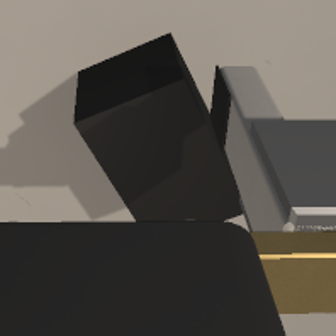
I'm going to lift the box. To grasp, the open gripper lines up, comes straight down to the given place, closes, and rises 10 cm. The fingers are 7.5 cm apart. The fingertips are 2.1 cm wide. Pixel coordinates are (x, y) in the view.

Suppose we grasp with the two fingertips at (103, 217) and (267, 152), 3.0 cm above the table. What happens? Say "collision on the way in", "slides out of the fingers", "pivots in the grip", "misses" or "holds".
holds
